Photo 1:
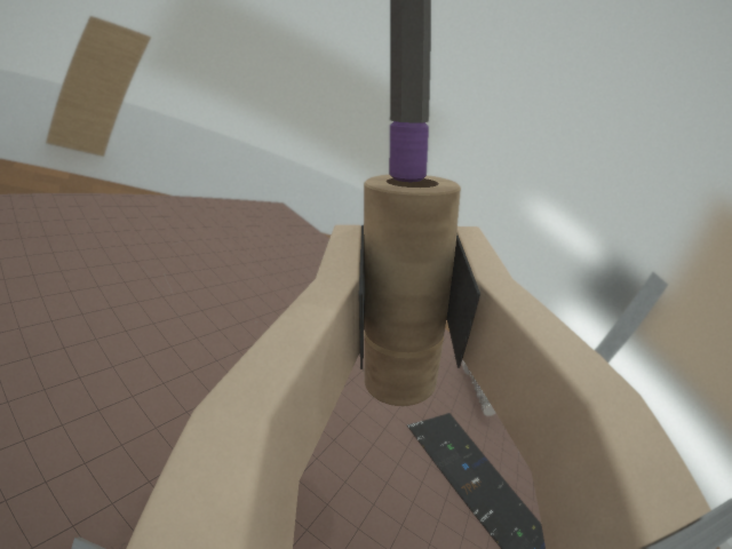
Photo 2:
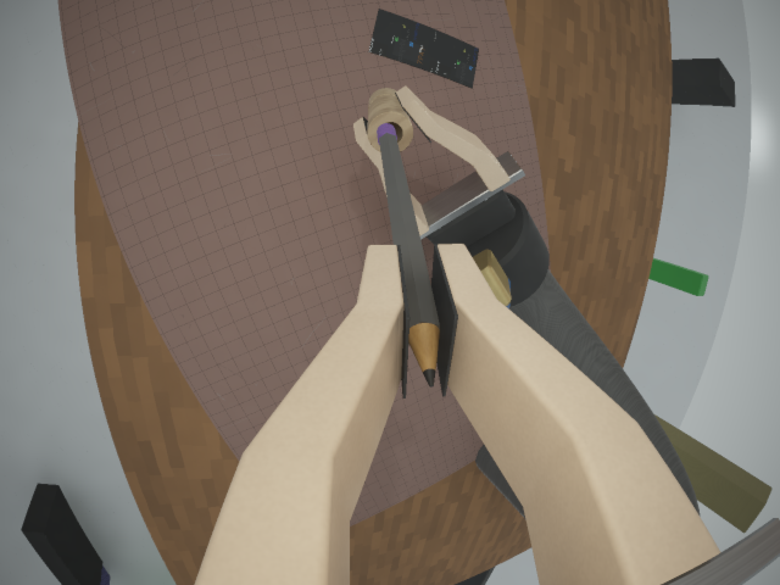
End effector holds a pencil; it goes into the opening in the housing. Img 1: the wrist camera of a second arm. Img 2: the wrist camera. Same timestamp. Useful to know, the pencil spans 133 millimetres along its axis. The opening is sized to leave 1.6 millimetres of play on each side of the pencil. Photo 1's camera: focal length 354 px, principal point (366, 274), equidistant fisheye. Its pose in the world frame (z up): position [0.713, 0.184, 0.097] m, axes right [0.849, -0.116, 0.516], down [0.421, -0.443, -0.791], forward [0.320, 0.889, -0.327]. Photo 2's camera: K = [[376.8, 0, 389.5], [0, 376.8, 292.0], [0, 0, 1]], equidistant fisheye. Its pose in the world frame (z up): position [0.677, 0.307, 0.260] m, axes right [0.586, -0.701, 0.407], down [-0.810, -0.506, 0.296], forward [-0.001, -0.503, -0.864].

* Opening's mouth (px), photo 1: (412, 182)
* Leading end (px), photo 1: (407, 178)
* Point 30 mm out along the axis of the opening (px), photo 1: (415, 48)
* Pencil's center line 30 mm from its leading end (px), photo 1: (410, 47)
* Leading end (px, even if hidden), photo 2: (385, 131)
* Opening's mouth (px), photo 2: (390, 133)
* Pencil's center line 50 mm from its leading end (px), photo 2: (395, 179)
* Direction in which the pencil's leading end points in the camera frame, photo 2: [-0.08, -0.71, 0.70]
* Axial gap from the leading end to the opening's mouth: 0 mm
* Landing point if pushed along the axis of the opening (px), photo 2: (385, 130)
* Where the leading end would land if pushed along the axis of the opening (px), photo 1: (407, 179)
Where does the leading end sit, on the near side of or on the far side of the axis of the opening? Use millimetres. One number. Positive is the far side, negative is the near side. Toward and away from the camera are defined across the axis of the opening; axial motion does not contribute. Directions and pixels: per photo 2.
-2
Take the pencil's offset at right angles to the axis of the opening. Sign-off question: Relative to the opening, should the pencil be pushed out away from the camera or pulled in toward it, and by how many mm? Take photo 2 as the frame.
Out away from the camera, 2 mm
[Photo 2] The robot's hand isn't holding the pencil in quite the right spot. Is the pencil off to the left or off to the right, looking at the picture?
It's off to the left.
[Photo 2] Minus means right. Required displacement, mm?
-2 mm
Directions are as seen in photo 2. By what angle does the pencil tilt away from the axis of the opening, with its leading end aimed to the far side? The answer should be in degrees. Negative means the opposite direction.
-3.0
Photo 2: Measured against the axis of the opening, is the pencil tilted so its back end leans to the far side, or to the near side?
Far side
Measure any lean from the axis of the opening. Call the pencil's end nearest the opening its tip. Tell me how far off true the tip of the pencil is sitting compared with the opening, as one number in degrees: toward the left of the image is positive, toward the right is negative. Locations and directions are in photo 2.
1.6°
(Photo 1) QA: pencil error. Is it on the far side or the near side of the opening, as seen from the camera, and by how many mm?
Far side, 2 mm
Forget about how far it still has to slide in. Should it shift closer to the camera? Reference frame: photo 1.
Yes
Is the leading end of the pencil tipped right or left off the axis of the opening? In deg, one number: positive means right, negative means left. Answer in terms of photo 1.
-0.2
